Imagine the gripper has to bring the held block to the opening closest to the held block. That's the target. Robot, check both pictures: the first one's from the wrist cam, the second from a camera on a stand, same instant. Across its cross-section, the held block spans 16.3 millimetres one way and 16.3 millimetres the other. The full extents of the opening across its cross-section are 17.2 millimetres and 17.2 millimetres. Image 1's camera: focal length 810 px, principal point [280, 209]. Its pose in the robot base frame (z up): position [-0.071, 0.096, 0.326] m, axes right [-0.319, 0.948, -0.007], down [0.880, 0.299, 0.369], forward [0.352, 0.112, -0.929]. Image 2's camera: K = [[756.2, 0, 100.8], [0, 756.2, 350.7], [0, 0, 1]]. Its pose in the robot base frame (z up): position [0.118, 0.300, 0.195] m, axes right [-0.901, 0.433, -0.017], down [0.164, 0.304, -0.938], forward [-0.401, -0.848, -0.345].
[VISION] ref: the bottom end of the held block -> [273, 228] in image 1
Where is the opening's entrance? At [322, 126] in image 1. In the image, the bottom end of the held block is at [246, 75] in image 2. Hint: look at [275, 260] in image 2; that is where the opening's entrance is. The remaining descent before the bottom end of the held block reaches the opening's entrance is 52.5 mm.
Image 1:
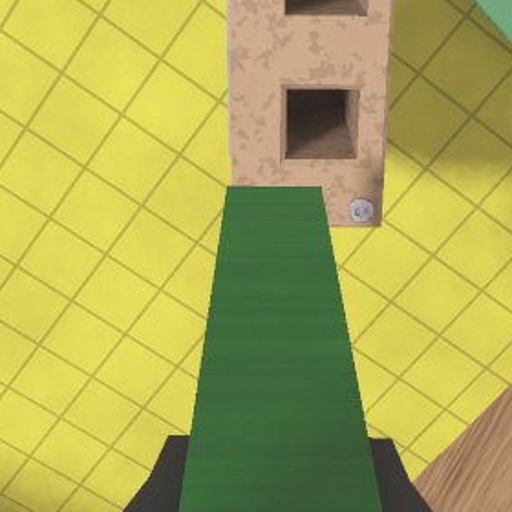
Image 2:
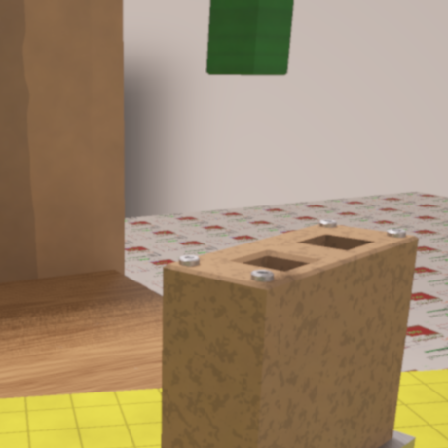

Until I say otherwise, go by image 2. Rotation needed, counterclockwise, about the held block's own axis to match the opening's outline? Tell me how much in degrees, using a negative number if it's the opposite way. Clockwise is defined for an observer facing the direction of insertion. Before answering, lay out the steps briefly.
Across its tip, its midline runs from [225, 74] to [268, 75]
Matched to the opening, that would run from [225, 74] to [268, 75]
So it's rolled about 0°
Answer: 0
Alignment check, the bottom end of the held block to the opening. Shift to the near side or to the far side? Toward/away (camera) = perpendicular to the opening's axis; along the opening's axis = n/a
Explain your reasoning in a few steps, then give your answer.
Image 2: tip at [246, 75], opening at [275, 260]
Image 1: tip at [273, 228], opening at [322, 126]
Let g be the gap along the axis, d the offset away from image 2's camera, and s the offset to the right in image 2
s ≈ -11.1 mm
In image 2 it looks 51.7 mm out along the axis: 0.97 g + 0.23 d + 0.01 s = 51.7
In image 1 it looks 16.5 mm out along the axis: 0.28 g - 0.87 d - 0.4 s = 16.5
Solving: g = 52.7 mm, d = 3.1 mm
Answer: Near side
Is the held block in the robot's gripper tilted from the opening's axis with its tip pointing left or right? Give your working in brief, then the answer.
Tip at [246, 75]
10 mm back along its center line: [249, 37]
If it were straight, that would be at [248, 37]
The difference has a component of 1.0 px right
At about 3.65 px/mm, that's 1.0 / 3.65 = 0.3 mm
Its back end leans asin(0.3 / 10) = 2° that way, so its tip points left
Answer: Left
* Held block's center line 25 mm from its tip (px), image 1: [274, 291]
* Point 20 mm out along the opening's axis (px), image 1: [326, 152]
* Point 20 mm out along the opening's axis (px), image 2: [279, 193]
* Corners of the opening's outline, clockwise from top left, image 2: [234, 260], [267, 251], [315, 259], [283, 270]
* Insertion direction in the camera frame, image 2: [0.02, 0.94, 0.35]
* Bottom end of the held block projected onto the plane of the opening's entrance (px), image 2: [238, 256]
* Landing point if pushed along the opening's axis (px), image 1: [276, 141]
